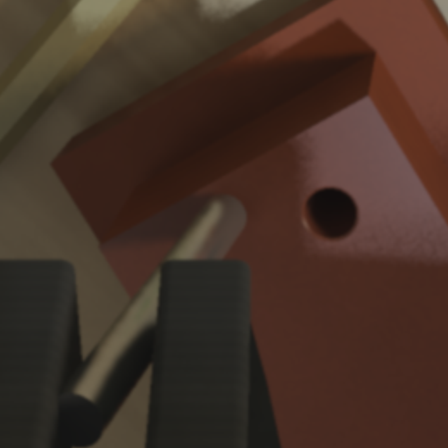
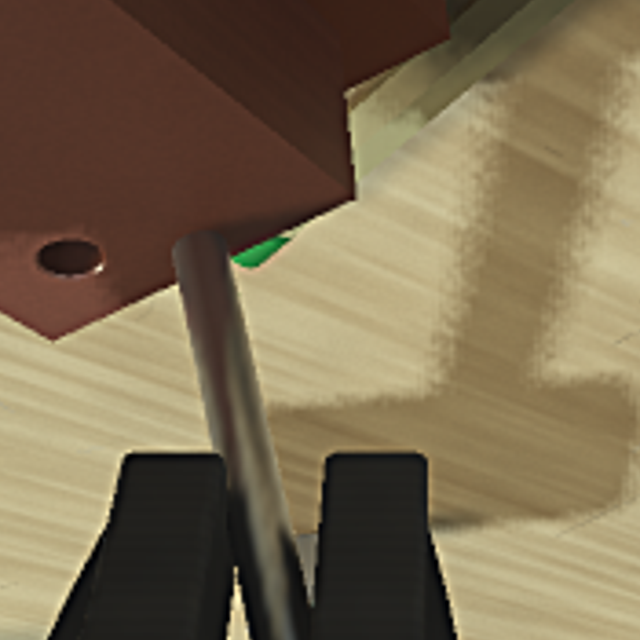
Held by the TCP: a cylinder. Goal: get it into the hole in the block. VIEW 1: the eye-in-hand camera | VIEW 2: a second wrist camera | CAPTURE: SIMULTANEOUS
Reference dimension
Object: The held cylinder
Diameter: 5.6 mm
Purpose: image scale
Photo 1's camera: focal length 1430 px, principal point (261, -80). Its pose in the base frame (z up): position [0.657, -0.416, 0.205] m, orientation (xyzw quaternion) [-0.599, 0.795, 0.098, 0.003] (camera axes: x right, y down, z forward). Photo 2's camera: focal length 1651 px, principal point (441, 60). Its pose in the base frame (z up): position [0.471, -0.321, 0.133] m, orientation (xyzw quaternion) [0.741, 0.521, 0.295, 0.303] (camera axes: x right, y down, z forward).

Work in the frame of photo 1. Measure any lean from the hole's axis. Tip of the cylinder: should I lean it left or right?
Left.
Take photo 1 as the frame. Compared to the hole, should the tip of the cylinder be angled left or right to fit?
Left.
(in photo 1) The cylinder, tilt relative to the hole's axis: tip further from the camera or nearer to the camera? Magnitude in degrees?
6 degrees nearer
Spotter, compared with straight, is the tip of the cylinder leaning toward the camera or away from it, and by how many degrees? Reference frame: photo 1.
Toward the camera, 6°
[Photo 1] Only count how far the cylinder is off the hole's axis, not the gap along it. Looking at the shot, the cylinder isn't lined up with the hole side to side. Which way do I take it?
Right
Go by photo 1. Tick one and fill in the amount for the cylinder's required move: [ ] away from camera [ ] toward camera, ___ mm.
Toward camera, 4.3 mm
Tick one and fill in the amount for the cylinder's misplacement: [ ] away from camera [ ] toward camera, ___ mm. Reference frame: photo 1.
Away from camera, 4.3 mm
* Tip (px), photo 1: (224, 215)
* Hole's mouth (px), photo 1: (330, 213)
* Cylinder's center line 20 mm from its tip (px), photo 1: (173, 286)
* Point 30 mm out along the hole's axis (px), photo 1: (308, 316)
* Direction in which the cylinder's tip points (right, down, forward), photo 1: [0.26, -0.20, 0.94]
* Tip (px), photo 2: (199, 248)
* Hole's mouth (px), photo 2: (70, 259)
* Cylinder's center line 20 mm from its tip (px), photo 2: (235, 412)
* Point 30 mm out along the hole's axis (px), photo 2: (63, 536)
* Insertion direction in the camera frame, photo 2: [-0.12, -0.76, 0.64]
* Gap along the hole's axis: 0.6 mm
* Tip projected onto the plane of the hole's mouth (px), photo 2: (199, 243)
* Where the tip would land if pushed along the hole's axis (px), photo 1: (225, 213)
